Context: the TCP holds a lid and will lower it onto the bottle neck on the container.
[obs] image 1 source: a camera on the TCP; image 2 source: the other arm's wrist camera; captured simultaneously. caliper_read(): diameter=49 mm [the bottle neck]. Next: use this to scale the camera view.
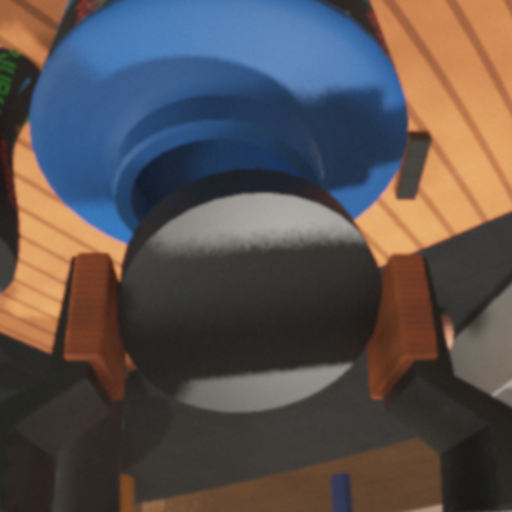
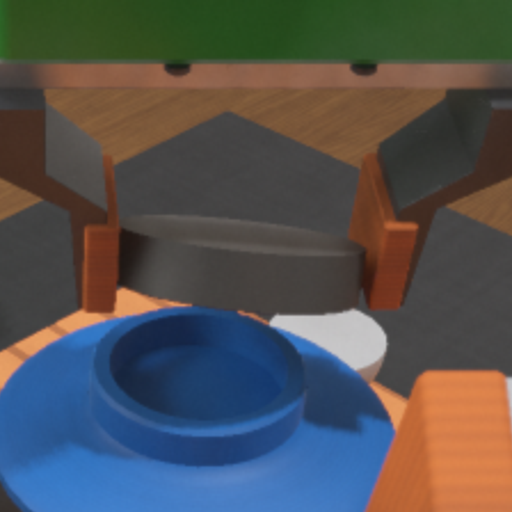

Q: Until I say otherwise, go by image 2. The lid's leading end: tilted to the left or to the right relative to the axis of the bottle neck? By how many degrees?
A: 2° left
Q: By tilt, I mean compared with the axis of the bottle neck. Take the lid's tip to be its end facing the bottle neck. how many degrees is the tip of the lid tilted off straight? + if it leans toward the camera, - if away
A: +24°
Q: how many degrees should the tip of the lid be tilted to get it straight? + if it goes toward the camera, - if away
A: -24°
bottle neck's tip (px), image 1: [218, 203]
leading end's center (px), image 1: [245, 284]
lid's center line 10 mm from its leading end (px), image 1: [251, 311]
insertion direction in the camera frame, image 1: [0.00, -0.87, 0.50]
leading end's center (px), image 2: [233, 290]
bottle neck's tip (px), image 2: [198, 364]
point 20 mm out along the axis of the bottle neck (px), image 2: [205, 288]
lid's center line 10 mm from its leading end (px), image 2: [239, 242]
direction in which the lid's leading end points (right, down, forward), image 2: [-0.09, 0.94, 0.34]
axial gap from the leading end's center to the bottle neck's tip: 20.8 mm
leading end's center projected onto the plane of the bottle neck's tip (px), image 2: [225, 369]
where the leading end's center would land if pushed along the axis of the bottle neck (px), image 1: [243, 209]
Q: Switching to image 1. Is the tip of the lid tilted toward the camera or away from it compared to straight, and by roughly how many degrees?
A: Away from the camera, 23°
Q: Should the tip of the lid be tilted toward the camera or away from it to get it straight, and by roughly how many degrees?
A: Toward the camera, 23°
